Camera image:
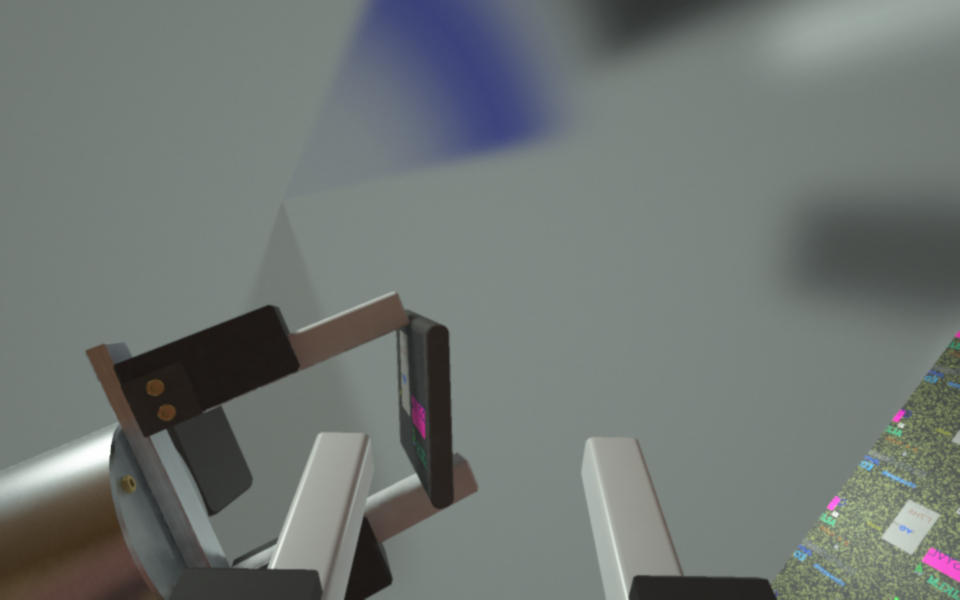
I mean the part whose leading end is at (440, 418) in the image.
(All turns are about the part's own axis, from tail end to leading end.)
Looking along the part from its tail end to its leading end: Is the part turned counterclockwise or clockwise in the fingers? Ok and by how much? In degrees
Counterclockwise, 20°

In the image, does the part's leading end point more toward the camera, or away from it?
Toward
